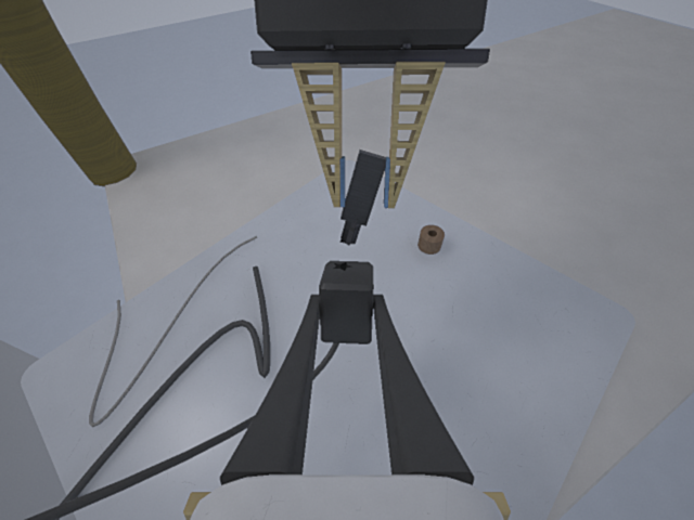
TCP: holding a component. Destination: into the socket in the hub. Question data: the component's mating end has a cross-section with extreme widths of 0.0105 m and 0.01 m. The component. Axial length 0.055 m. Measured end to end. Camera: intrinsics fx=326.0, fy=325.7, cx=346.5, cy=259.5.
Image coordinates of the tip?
(346, 241)
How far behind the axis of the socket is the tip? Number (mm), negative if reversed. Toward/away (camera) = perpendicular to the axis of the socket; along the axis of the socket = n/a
8.6
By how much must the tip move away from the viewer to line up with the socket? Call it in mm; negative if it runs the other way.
-8.6
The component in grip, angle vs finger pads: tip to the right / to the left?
Left
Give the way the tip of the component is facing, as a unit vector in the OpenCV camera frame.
[-0.27, 0.84, 0.47]
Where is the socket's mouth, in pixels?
(342, 266)
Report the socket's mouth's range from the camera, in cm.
20.0 cm
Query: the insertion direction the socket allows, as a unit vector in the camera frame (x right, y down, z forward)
[0.00, 0.92, 0.40]
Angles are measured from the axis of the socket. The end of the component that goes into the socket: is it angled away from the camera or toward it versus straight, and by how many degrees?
Away from the camera, 6°
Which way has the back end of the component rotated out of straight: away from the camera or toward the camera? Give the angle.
Toward the camera, 6°
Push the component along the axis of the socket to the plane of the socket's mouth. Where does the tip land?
(346, 260)
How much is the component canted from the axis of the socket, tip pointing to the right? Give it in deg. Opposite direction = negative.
-15
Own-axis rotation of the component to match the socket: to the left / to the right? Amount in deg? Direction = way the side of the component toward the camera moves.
Hard to tell from this view: somewhere between 28° left and 3° right. I'd look again from closer, or from another side.
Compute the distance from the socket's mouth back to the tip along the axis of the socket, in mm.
12.7
